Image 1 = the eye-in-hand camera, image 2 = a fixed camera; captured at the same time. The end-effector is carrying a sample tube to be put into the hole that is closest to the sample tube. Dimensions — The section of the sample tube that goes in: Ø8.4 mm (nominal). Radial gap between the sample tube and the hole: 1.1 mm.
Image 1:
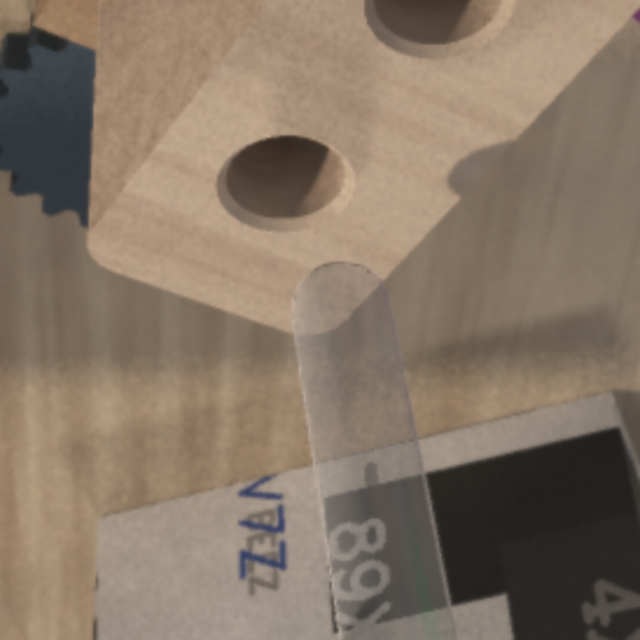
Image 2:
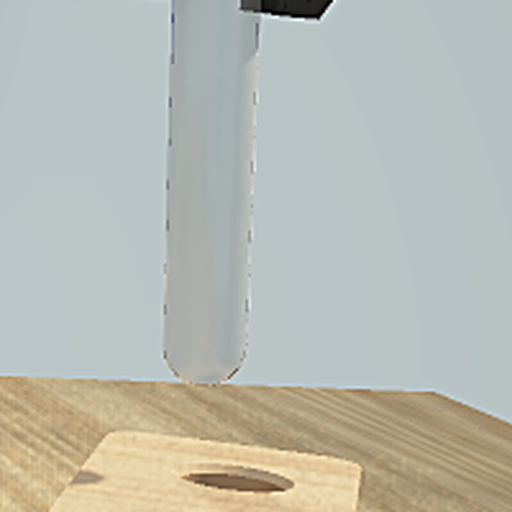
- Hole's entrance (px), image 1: (285, 184)
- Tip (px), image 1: (334, 272)
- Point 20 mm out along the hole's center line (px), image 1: (296, 366)
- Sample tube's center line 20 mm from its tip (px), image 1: (369, 474)
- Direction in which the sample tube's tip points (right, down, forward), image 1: [-0.13, -0.71, 0.69]
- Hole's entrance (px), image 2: (232, 477)
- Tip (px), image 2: (203, 385)
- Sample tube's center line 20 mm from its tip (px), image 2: (210, 186)
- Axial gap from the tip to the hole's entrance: 9.1 mm
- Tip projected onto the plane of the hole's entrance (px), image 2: (192, 473)
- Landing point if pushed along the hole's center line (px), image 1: (328, 194)
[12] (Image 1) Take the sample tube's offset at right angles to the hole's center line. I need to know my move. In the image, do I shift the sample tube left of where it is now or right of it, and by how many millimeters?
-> Left of it, 3.6 mm
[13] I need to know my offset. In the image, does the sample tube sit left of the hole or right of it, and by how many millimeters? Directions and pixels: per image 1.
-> Right of it, 3.6 mm
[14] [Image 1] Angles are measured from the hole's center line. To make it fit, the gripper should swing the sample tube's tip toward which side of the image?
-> Right
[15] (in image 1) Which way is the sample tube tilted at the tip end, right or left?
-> Left
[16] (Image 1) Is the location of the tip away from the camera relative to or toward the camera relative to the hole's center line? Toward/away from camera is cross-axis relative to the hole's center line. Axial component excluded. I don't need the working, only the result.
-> Away
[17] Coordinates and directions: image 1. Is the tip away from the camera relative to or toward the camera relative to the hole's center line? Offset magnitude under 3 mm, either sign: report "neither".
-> neither
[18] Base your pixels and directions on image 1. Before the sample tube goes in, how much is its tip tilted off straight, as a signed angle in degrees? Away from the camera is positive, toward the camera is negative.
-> -2.4°
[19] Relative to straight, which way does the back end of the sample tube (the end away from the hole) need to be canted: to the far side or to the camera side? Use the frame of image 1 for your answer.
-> Camera side
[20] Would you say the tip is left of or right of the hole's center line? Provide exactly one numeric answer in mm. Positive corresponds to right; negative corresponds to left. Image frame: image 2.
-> -4.0
